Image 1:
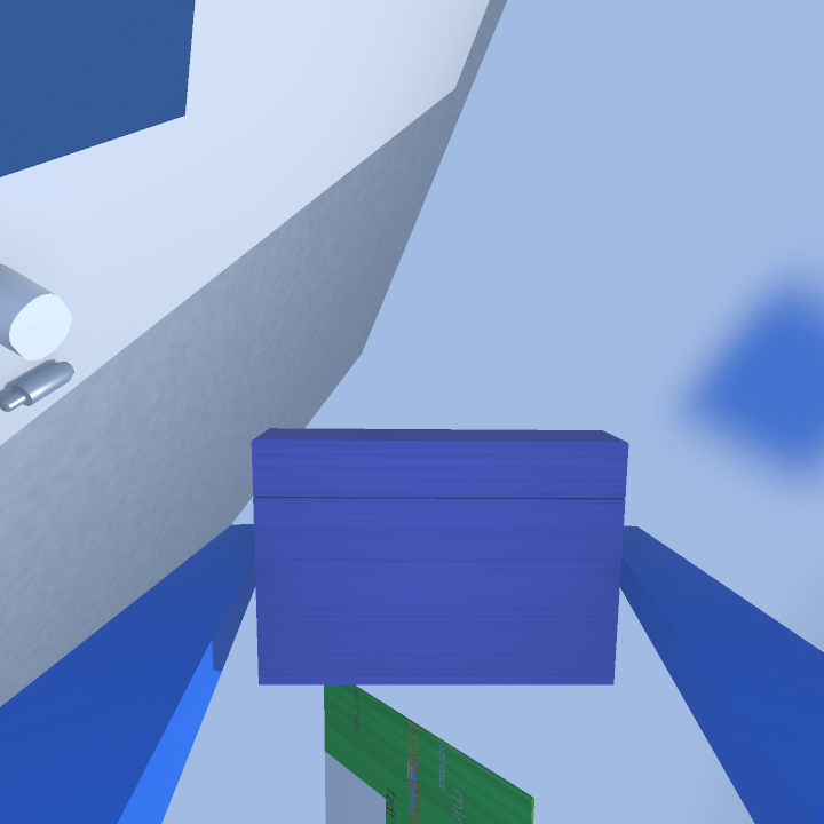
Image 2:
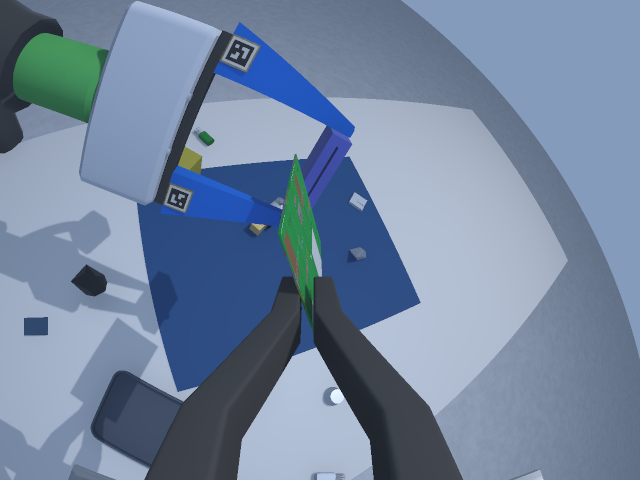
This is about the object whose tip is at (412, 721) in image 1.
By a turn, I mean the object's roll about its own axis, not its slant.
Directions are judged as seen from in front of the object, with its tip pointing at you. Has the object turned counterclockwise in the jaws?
No

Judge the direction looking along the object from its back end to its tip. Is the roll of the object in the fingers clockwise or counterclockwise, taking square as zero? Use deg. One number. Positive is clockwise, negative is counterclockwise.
-14.0

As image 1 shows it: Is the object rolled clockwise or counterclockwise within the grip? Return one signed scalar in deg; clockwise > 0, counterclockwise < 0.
14.0
